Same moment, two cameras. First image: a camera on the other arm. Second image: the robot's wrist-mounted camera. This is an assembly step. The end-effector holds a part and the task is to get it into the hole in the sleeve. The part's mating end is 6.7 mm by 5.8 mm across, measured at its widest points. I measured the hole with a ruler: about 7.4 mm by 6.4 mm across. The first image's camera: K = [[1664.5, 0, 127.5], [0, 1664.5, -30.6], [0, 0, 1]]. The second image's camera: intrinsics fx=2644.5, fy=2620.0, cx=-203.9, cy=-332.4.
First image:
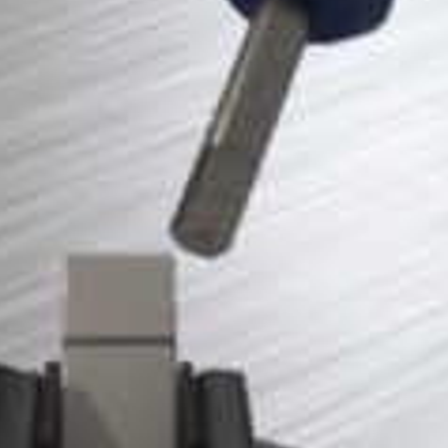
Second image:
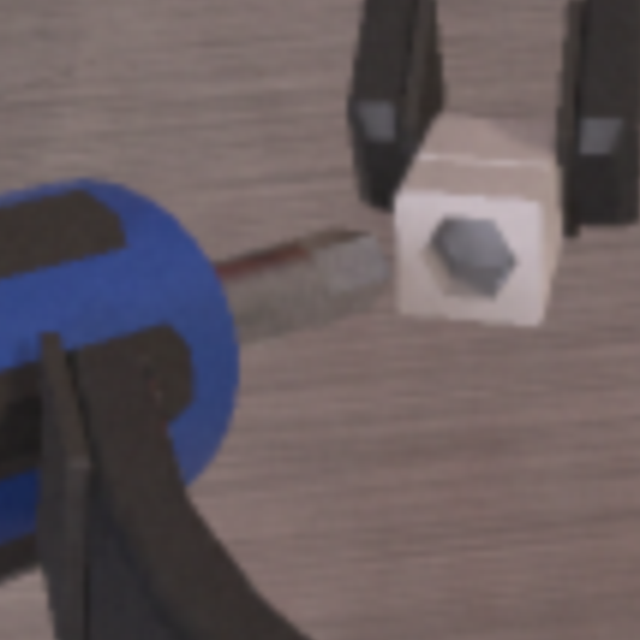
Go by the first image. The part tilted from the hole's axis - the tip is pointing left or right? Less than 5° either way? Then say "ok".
Left

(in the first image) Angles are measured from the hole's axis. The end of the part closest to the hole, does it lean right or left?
It leans left.

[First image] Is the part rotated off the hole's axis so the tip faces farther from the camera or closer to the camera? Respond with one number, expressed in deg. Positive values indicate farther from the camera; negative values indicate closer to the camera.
7

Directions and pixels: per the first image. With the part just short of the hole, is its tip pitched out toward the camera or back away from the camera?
Back away from the camera

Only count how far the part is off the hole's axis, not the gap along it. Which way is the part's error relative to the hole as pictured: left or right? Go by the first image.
Right

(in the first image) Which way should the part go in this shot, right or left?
It should go left.

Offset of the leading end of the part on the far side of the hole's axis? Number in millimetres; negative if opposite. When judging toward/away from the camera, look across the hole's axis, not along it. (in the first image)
0.4
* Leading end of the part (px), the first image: (197, 244)
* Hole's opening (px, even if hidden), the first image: (119, 280)
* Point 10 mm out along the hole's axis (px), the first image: (118, 196)
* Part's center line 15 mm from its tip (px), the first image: (243, 122)
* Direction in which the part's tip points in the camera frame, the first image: [-0.35, 0.77, -0.53]
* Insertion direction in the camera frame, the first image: [0.00, 0.75, -0.66]
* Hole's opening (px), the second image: (468, 258)
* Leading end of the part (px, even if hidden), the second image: (355, 268)
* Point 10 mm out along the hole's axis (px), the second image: (453, 300)
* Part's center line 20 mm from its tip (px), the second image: (213, 309)
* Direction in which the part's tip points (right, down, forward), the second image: [0.66, 0.03, 0.75]
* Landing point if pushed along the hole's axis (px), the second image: (363, 251)
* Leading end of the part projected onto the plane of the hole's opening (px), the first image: (198, 281)

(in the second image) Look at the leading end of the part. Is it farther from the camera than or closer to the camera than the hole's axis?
Farther

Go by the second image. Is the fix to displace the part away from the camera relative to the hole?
No
